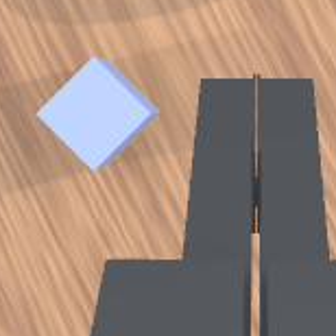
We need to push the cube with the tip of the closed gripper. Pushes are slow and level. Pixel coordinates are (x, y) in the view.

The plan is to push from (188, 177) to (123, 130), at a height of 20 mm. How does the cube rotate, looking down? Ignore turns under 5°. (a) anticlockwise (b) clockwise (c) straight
c

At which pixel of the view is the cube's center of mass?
(101, 112)

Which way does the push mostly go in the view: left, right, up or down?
left
